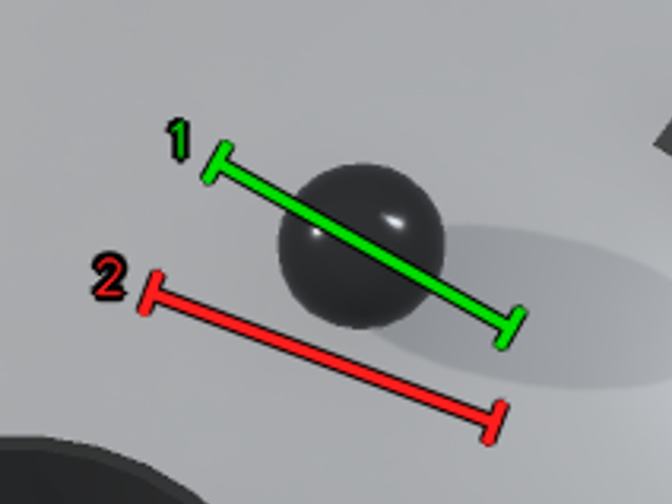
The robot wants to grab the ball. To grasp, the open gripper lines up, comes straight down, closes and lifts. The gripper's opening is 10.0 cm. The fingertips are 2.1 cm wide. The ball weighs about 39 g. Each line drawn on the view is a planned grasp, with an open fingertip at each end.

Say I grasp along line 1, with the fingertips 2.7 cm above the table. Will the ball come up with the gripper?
Yes
